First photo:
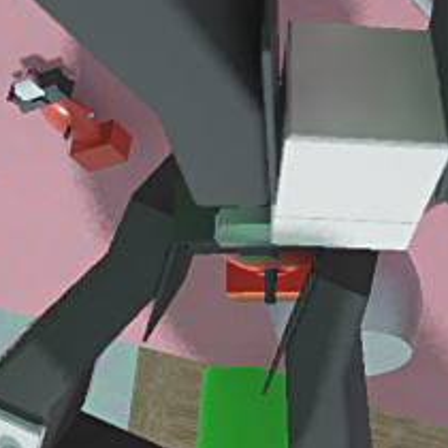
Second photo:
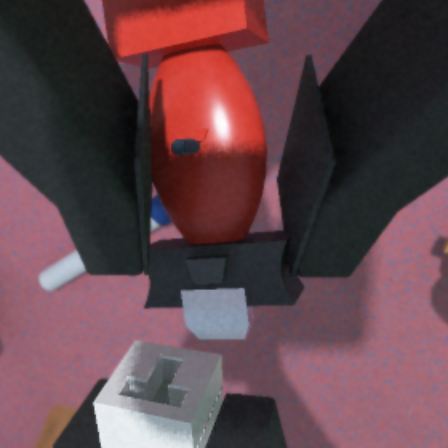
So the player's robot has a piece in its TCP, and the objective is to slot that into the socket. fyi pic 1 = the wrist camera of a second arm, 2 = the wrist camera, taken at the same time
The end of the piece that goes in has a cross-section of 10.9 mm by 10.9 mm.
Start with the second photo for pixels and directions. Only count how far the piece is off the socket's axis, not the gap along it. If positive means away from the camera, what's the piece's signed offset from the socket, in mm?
-1.2 mm
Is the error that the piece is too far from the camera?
No
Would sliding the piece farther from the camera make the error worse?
No
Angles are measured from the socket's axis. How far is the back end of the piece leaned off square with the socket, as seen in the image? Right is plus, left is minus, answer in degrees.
-3°
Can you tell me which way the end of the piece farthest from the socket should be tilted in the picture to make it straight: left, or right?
Right
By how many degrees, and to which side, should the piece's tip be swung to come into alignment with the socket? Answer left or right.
3 degrees, left
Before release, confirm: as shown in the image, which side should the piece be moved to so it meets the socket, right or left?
Left
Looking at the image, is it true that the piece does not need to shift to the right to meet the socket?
Yes
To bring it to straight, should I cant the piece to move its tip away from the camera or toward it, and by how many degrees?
Tip away from the camera, 18°
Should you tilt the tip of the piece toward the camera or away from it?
away
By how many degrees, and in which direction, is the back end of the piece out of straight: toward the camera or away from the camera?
18°, away from the camera
